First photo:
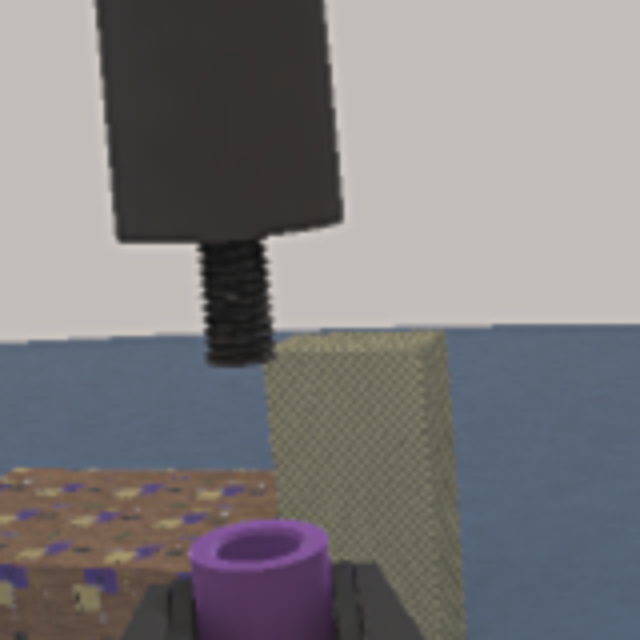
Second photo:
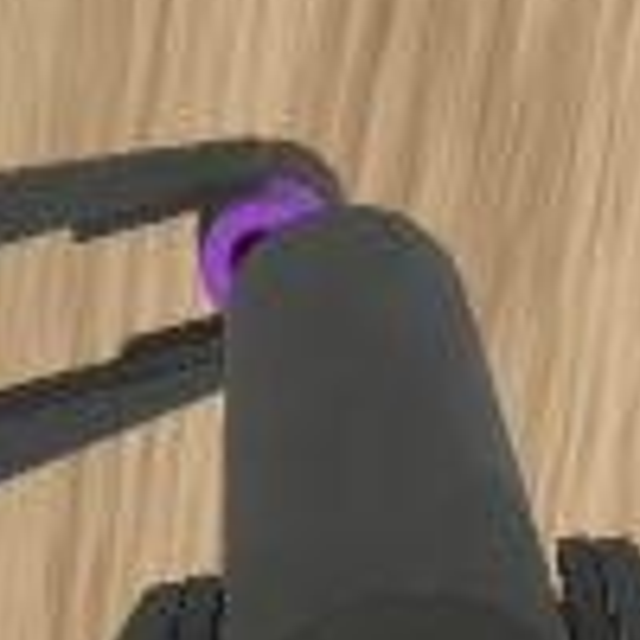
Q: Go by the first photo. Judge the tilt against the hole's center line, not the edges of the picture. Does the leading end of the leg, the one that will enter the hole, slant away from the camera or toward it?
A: toward
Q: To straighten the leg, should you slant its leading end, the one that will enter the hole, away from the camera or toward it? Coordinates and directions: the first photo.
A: away
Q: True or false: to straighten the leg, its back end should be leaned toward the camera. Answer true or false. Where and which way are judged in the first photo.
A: true
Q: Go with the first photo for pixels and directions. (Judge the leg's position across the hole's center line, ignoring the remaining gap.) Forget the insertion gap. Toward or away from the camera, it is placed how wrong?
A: Too far away from the camera
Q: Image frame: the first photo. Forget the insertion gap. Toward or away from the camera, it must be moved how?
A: Toward the camera
